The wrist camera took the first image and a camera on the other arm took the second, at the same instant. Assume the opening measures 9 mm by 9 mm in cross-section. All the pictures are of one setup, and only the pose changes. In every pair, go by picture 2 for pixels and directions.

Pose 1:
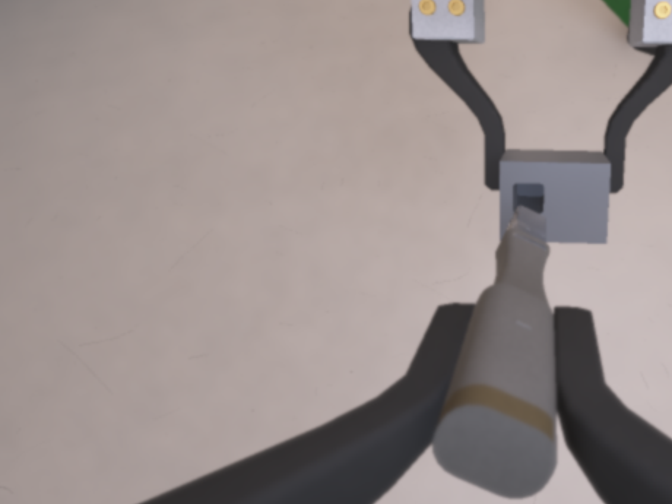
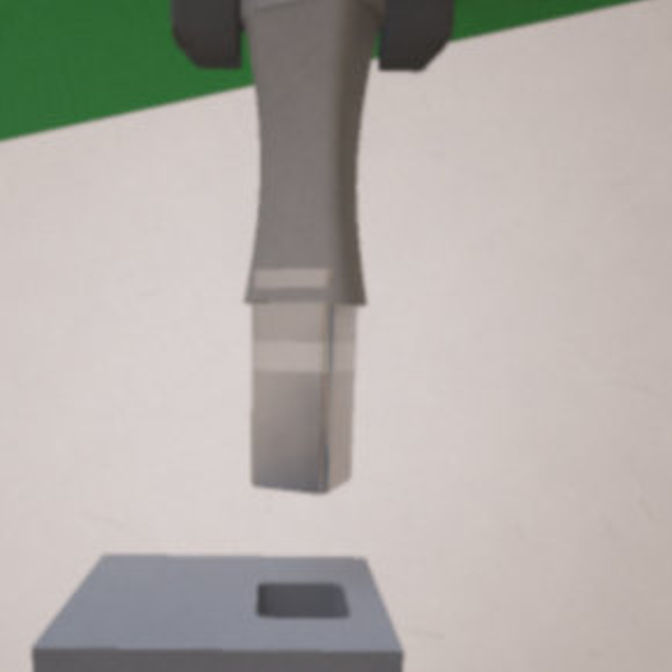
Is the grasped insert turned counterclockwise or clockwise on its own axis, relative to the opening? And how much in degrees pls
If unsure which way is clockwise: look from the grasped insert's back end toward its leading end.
25° clockwise

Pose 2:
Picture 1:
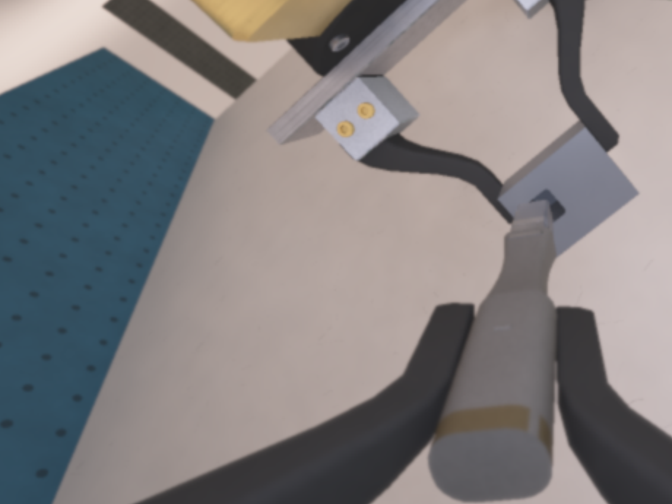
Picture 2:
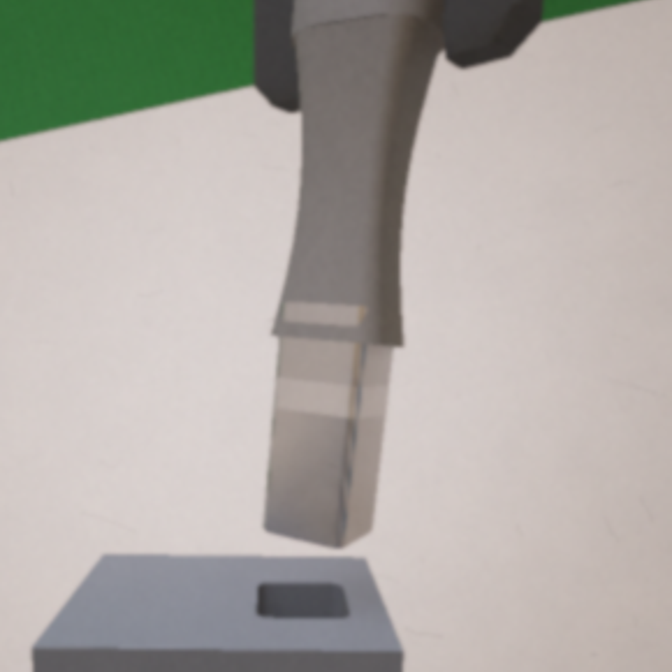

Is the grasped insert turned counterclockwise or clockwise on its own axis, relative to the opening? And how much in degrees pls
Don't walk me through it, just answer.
29° clockwise
